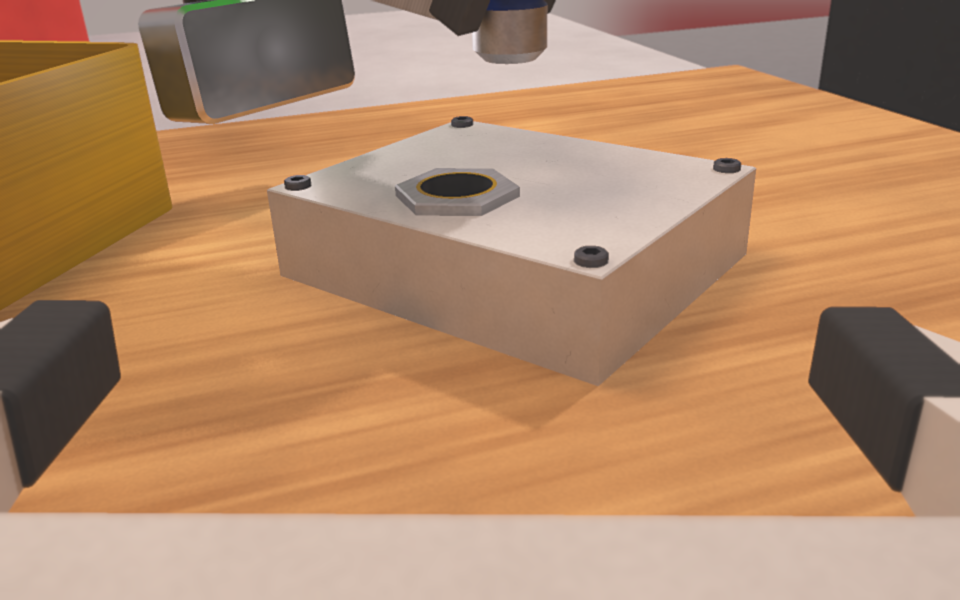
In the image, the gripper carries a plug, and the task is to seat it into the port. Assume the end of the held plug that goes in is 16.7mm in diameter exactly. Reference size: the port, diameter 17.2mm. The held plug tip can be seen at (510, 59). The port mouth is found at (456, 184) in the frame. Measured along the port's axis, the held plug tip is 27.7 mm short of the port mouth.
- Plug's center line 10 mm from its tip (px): (509, 12)
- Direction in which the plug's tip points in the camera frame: [0.03, 0.89, 0.45]
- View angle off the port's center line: 71°
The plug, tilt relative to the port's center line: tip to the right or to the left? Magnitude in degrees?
0°
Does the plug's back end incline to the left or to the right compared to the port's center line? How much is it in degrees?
0°
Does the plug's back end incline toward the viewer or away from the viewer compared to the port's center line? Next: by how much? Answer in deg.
0°
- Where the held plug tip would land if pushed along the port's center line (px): (512, 177)
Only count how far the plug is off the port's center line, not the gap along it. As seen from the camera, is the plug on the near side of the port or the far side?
far
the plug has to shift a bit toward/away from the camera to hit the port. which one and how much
toward, 4.1 mm
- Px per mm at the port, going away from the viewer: 1.4
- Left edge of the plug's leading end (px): (484, 60)
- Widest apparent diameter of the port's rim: 73 px
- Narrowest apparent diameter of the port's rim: 24 px
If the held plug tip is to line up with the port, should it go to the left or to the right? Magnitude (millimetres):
13.4 mm left
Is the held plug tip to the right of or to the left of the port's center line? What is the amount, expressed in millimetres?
13.4 mm right
